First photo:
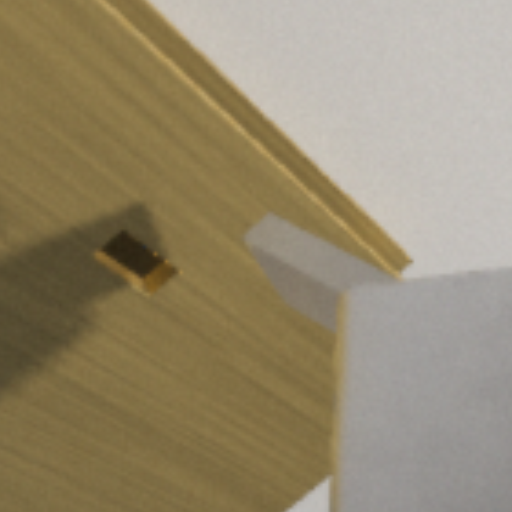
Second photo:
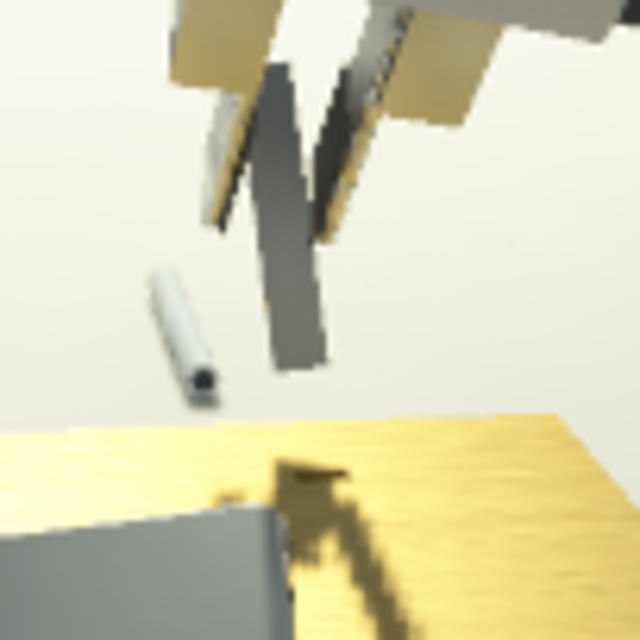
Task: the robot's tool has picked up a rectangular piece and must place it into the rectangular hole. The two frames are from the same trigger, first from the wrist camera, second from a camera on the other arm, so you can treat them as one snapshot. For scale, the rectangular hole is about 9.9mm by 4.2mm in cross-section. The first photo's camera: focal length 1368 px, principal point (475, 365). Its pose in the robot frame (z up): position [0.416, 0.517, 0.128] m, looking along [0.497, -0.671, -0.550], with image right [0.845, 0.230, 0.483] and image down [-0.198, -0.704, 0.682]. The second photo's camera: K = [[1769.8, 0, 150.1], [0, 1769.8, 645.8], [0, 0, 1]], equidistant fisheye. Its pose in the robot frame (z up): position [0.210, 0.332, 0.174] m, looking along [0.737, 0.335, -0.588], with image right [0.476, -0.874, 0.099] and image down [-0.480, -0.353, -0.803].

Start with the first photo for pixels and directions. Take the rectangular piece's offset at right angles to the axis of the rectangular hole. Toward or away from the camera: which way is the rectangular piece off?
Toward the camera

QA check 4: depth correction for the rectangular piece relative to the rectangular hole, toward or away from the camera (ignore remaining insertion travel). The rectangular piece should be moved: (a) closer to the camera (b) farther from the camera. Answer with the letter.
b

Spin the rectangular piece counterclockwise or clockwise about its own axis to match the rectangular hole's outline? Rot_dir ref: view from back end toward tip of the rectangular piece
counterclockwise

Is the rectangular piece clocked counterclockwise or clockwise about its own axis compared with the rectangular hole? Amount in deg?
clockwise, 14°

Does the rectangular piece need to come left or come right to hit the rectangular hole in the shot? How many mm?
Left, 12.7 mm

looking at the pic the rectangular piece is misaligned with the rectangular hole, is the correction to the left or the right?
to the left

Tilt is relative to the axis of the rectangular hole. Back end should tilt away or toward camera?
away

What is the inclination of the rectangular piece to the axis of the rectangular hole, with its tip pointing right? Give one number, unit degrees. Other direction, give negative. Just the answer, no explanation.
-17

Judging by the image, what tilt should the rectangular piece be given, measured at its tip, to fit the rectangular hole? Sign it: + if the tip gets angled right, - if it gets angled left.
17°
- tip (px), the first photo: (277, 258)
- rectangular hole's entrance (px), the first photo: (137, 265)
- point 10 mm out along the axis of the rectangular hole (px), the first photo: (171, 327)
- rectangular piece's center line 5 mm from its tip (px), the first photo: (306, 274)
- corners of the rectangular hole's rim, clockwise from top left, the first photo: (93, 257), (122, 231), (179, 272), (151, 296)
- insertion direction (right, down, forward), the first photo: [-0.48, -0.68, 0.55]
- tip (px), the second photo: (300, 368)
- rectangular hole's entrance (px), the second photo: (322, 474)
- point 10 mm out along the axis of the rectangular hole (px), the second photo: (331, 423)
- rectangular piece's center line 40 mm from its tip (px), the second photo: (271, 140)
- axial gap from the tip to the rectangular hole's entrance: 13.4 mm
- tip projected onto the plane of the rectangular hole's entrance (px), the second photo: (290, 435)
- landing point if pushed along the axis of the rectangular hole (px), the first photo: (226, 177)
